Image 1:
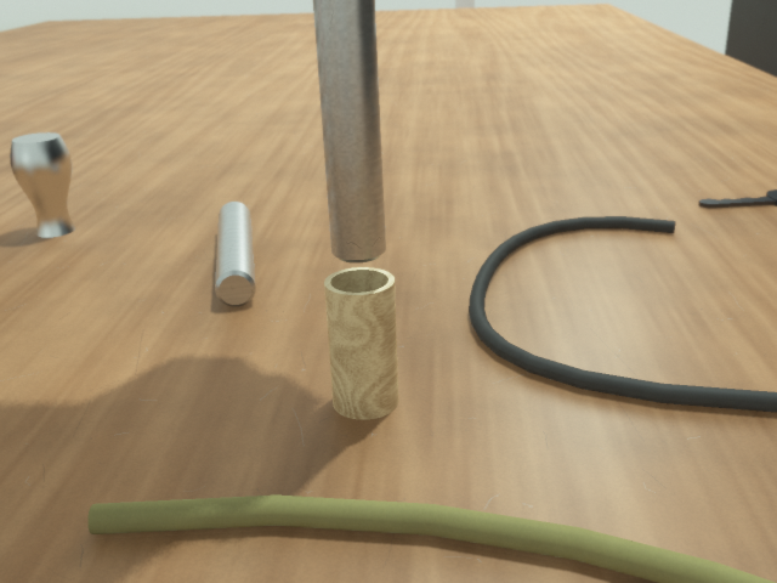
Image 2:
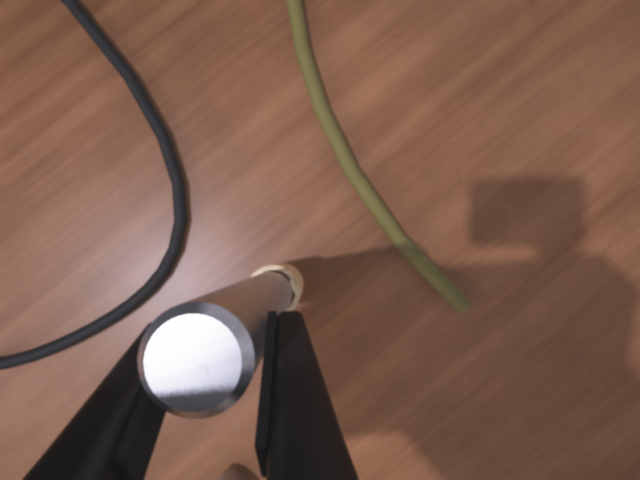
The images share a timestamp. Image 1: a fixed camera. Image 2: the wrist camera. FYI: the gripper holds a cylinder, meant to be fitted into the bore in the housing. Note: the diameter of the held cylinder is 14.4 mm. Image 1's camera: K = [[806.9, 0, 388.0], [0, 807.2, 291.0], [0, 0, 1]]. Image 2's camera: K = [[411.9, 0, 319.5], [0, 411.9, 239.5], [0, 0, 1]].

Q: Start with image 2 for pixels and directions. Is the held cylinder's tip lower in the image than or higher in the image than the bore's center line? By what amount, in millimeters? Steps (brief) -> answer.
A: Leading end at (270, 293), bore at (272, 292)
Gap along the axis ≈ 7.5 mm
Pushed straight in, it lands at (272, 291)
Its miss has a component of 1.0 px toward the top of the picture
Scale that way ≈ 2.9 px/mm
Offset = 1.0 / 2.9 = 0.3 mm
Answer: 0.3 mm higher
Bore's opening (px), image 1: (359, 280)
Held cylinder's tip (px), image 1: (359, 254)
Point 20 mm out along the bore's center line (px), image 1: (355, 209)
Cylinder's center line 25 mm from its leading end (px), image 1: (353, 161)
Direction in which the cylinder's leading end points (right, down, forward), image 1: [0.04, 0.91, 0.41]
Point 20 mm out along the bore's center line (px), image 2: (265, 298)
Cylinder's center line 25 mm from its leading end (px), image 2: (260, 302)
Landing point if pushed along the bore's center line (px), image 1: (360, 281)
